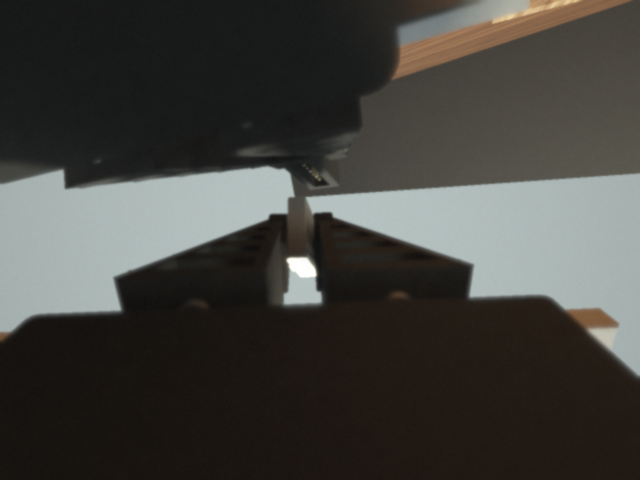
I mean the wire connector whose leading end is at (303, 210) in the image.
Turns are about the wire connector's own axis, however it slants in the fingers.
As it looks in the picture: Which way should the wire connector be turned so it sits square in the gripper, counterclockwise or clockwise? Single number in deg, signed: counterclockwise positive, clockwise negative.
-8

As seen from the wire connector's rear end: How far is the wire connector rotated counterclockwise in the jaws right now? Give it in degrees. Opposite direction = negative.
8

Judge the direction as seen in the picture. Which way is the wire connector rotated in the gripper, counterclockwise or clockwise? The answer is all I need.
counterclockwise

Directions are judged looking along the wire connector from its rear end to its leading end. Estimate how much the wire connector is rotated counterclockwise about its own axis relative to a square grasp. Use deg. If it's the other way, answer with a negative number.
8
